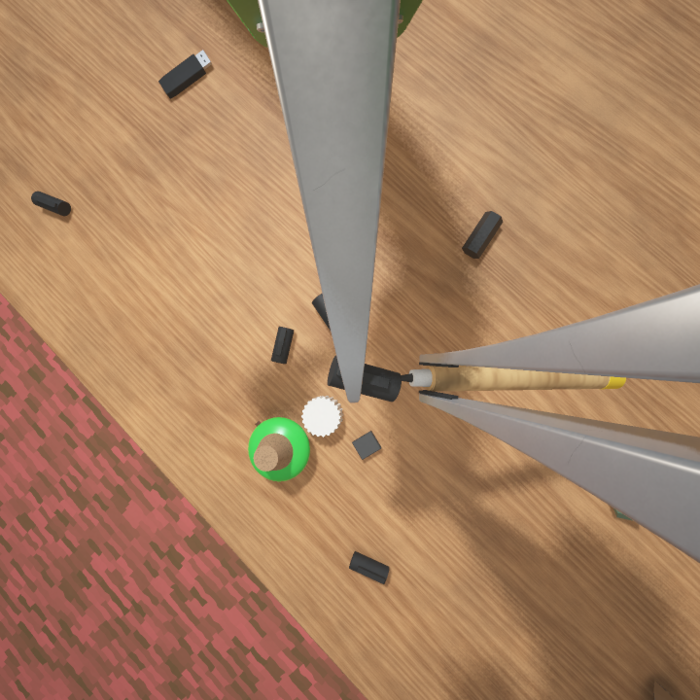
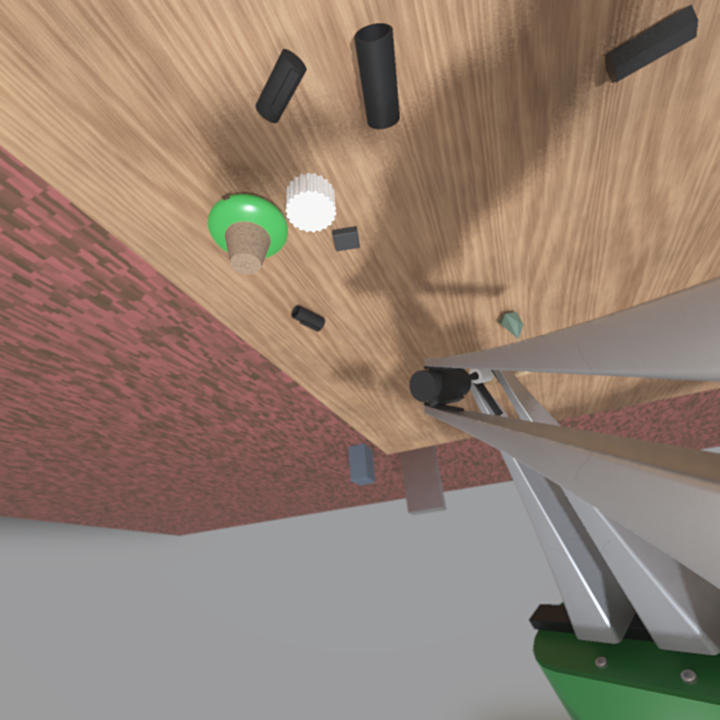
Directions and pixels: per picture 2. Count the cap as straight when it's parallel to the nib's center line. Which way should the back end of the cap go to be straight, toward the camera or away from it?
Away from the camera, by 14.1°.

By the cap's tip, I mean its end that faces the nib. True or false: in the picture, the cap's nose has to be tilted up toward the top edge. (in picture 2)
True

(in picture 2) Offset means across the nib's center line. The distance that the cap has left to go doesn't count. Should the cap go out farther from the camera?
No
